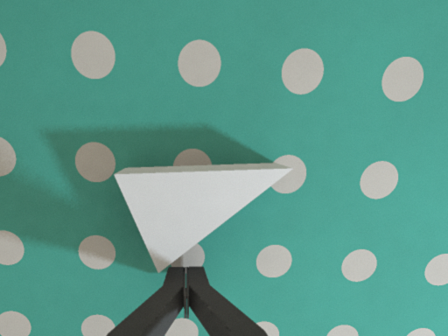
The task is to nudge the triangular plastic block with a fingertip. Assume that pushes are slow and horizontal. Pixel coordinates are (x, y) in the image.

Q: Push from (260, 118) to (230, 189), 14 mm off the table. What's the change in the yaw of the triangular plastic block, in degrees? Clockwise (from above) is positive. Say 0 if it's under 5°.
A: 19

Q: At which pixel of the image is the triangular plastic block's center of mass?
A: (187, 201)

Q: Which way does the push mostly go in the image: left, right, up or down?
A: down
